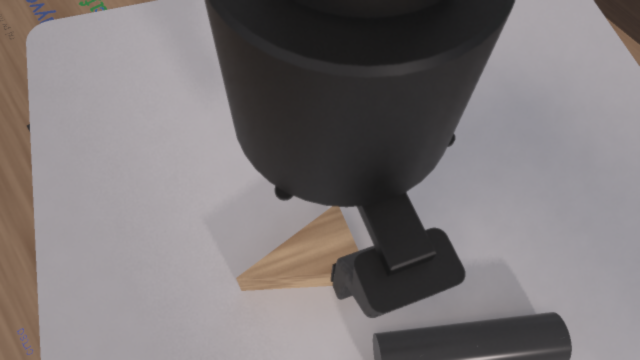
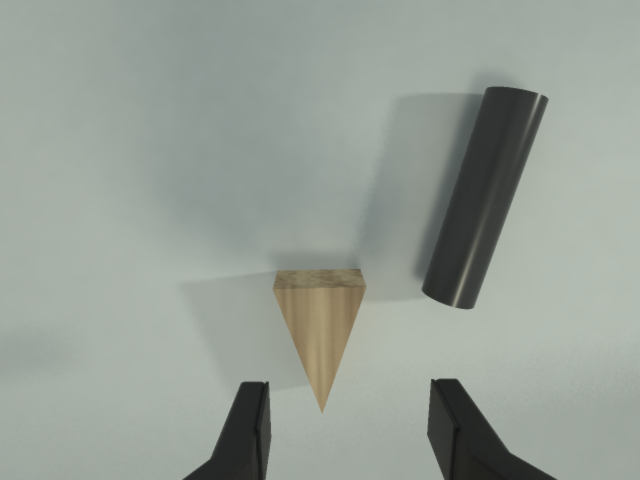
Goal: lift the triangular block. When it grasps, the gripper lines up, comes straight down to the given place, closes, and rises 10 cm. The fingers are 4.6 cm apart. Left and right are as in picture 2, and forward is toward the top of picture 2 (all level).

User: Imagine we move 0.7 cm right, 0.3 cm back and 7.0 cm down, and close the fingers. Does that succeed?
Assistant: No

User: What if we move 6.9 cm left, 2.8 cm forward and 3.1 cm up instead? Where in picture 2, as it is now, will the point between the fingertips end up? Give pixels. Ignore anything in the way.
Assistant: (14, 393)

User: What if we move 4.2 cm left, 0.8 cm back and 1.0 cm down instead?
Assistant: (215, 410)

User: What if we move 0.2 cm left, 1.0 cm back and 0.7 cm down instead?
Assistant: (341, 422)

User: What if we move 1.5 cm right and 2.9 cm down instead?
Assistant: (383, 355)
